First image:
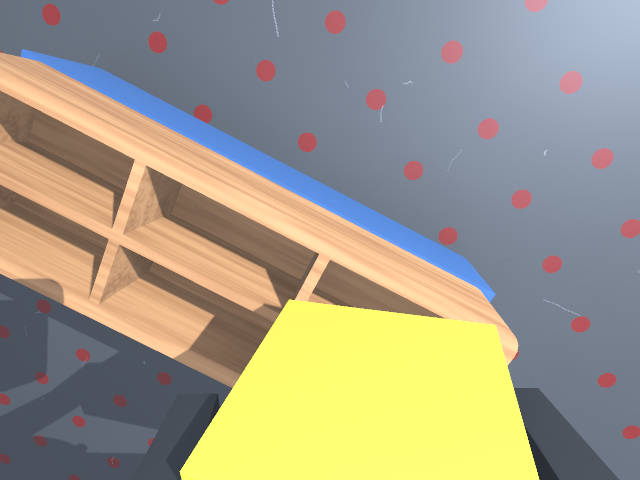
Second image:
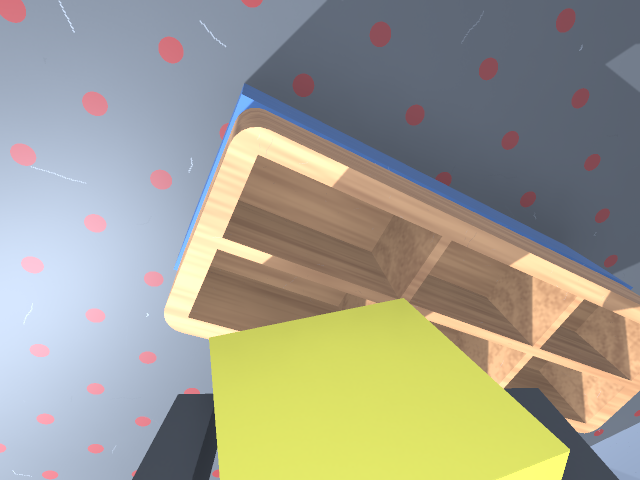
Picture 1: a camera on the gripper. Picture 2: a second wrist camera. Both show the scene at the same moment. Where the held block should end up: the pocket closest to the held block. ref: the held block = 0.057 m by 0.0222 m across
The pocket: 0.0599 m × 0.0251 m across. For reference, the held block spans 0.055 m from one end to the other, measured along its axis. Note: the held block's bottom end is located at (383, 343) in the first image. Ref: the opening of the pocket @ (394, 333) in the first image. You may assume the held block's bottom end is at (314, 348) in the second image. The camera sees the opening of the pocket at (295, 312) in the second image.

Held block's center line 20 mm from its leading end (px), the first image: (375, 394)
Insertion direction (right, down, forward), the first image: [0.10, -0.28, 0.95]
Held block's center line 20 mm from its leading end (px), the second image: (339, 397)
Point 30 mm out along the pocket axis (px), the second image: (308, 389)
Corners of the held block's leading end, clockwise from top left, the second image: (208, 337), (403, 297), (399, 357), (219, 403)
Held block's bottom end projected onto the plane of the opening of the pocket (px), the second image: (309, 320)
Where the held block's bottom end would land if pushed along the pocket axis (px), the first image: (381, 322)
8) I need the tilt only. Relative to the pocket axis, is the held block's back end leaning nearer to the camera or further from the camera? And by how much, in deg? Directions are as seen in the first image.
5° further
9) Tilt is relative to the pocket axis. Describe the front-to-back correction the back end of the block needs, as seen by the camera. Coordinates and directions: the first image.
Leaning toward the camera
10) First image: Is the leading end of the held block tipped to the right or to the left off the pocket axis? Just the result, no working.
Right
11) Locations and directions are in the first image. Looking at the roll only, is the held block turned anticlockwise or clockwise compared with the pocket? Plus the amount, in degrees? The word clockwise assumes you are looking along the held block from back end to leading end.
27° anticlockwise
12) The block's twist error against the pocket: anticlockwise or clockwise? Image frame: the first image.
The twist error is anticlockwise.
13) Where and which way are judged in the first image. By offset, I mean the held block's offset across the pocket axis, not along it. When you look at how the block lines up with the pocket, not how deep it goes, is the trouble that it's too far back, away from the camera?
No
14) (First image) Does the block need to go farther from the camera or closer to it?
Farther from the camera, by 4.5 mm.
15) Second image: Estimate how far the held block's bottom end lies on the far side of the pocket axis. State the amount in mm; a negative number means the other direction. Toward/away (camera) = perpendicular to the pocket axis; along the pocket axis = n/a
4.3
